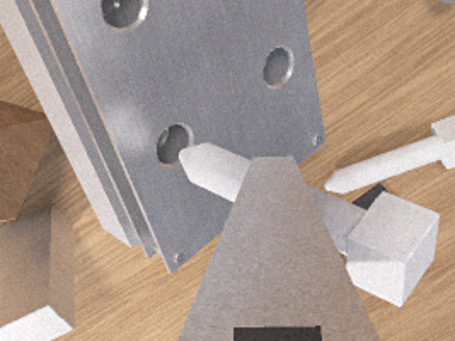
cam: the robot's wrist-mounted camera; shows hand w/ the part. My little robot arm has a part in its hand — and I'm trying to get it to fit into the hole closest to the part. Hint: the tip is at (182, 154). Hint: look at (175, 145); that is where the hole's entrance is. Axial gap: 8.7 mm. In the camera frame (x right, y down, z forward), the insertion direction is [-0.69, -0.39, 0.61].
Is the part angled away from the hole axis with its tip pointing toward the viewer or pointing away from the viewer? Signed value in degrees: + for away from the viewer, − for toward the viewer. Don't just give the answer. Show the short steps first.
Tip at (182, 154)
50 mm back along its center line: (306, 210)
If it were straight, that would be at (291, 210)
The difference has a component of 15.5 px away from the viewer
At about 1.87 px/mm, that's 15.5 / 1.87 = 8.3 mm
Its tail end leans asin(8.3 / 50) = 10° that way, so its tip points toward the viewer
=> -10

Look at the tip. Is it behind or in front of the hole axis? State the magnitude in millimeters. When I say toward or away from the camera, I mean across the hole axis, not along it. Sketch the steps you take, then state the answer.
Tip at (182, 154), hole at (175, 145)
Gap along the axis ≈ 8.7 mm
Pushed straight in, it lands at (166, 146)
Its miss has a component of 7.8 px toward the viewer
Scale that way ≈ 2.08 px/mm
Offset = 7.8 / 2.08 = 3.8 mm
=> in front, 3.8 mm

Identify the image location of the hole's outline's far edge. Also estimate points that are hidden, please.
(188, 152)

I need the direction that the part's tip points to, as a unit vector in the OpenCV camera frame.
[-0.79, -0.38, 0.48]
